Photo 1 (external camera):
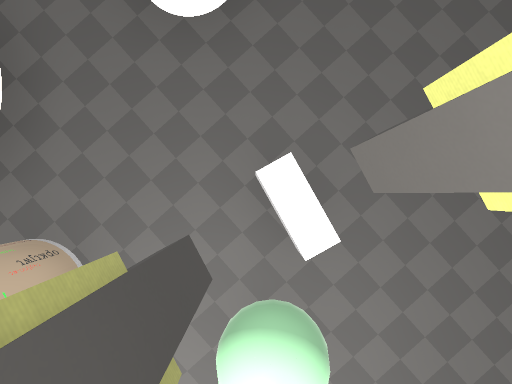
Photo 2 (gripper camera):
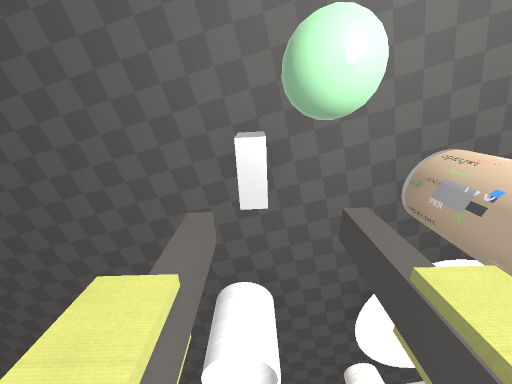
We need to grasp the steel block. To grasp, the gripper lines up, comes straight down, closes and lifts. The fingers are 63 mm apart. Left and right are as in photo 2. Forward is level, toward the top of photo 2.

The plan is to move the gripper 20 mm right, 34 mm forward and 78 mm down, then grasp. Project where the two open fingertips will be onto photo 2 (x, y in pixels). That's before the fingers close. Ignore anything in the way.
(254, 137) and (333, 134)

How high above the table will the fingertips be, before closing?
18 mm

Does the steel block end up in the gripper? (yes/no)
no

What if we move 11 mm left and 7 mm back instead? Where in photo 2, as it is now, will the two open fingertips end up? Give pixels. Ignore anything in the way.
(195, 238) and (316, 234)
